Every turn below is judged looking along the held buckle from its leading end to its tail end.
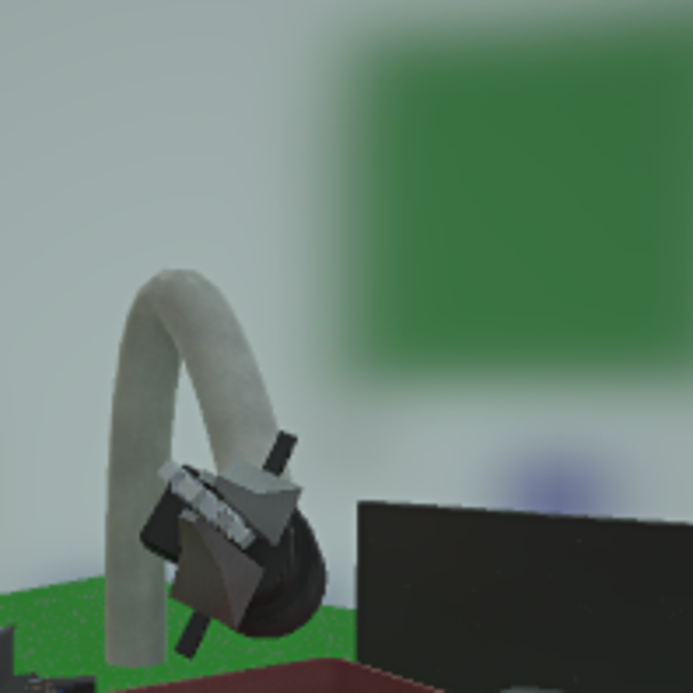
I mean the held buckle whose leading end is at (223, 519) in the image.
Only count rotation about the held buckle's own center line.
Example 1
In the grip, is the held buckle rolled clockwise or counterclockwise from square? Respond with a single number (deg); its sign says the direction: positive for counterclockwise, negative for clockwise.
-11.3
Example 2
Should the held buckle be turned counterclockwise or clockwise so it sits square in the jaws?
Counterclockwise
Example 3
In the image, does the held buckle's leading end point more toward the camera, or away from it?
Toward
